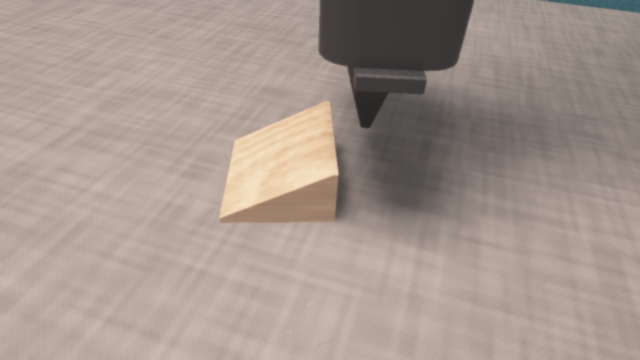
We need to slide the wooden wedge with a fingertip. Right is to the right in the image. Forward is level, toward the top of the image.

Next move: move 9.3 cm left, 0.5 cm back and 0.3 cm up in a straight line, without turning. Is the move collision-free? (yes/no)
no
